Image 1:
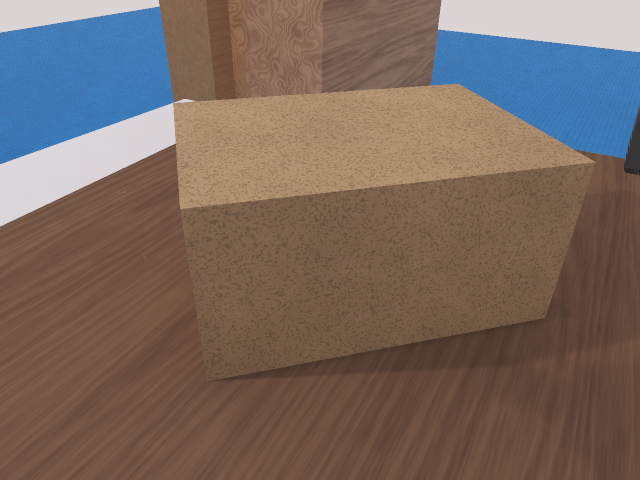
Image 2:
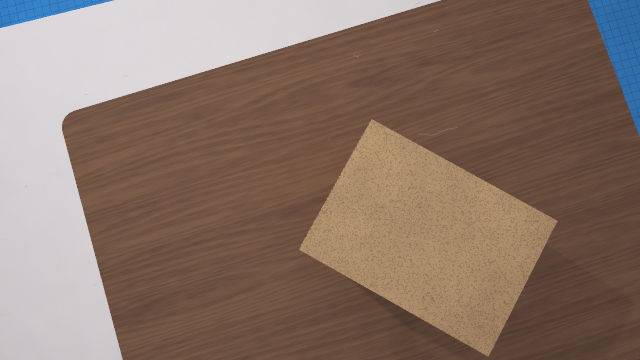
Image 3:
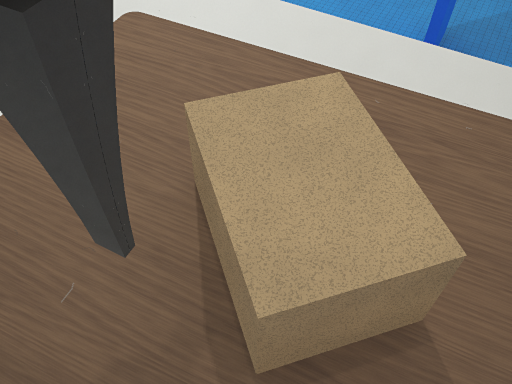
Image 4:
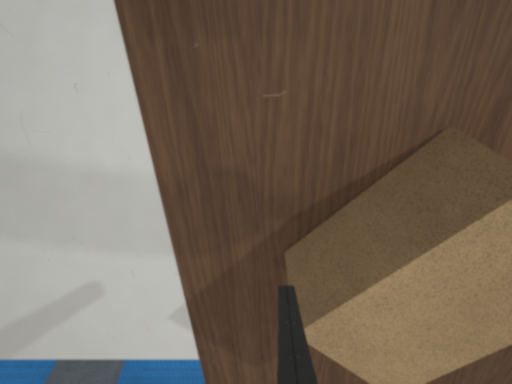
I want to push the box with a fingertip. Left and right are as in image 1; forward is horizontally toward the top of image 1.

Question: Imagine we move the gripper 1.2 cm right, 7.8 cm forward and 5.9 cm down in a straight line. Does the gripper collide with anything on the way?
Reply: Yes.
